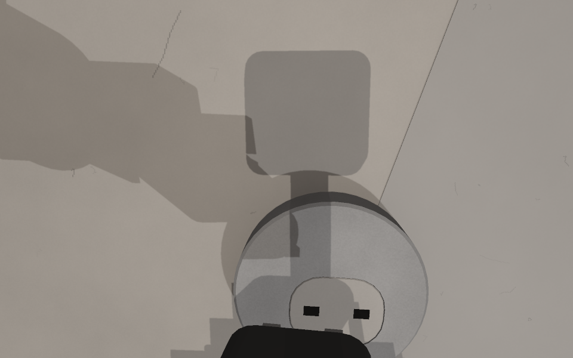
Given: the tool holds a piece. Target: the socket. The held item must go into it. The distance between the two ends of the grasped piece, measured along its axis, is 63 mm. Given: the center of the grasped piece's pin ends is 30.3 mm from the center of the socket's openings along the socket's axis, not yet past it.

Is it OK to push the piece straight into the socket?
Not yet. Swing the piece's tail end 4.8 degrees right, pivoting on its tip. Shift the piece 0.0137 m right and 0.0122 m away from the camera. Then guide it straight in.
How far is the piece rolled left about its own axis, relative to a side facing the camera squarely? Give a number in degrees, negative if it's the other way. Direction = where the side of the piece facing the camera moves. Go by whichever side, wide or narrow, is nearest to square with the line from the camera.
7.8
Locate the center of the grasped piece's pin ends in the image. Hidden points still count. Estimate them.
(302, 330)
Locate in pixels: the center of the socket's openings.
(336, 312)
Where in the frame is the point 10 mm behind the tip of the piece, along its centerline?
(299, 348)
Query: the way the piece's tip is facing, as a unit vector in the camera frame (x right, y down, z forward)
[0.14, -0.20, 0.97]
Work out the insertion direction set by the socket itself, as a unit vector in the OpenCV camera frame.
[0.06, -0.21, 0.98]
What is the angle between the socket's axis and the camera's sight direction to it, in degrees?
32.0
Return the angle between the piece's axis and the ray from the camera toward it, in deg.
34.2
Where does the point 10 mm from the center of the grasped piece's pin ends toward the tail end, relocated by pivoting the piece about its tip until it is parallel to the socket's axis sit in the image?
(301, 349)
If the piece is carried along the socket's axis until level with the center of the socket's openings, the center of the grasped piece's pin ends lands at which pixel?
(303, 288)
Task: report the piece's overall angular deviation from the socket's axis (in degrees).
4.8
